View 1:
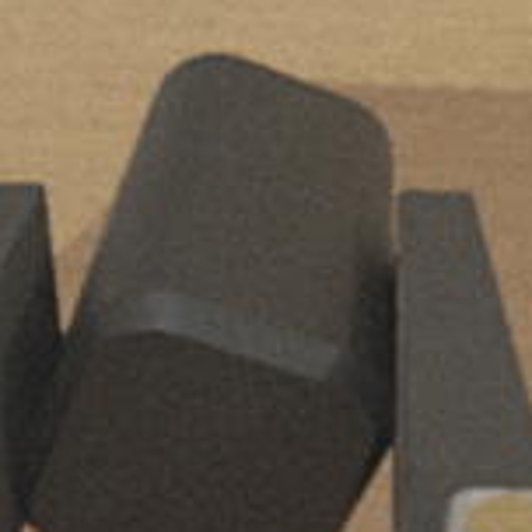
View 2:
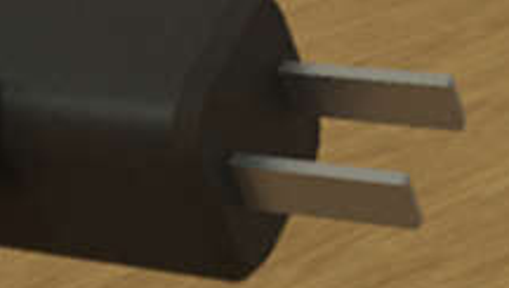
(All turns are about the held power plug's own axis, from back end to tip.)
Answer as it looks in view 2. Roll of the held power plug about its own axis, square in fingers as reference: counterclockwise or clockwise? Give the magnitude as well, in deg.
counterclockwise, 23 deg

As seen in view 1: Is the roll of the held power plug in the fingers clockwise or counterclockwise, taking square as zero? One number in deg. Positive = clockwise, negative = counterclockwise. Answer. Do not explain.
23

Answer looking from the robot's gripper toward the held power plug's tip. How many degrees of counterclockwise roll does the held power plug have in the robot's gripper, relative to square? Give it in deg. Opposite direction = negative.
-23
